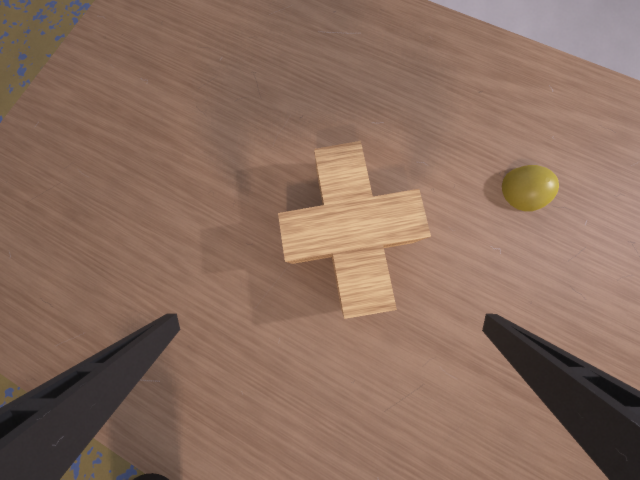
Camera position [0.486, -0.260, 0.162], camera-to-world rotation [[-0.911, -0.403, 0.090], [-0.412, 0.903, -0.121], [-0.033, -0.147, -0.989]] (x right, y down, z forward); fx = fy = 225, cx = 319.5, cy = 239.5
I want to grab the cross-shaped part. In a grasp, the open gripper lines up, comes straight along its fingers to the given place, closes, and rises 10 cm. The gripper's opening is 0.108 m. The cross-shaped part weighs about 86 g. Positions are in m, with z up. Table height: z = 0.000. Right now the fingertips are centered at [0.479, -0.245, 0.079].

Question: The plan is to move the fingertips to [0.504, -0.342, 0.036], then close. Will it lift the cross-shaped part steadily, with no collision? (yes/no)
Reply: no
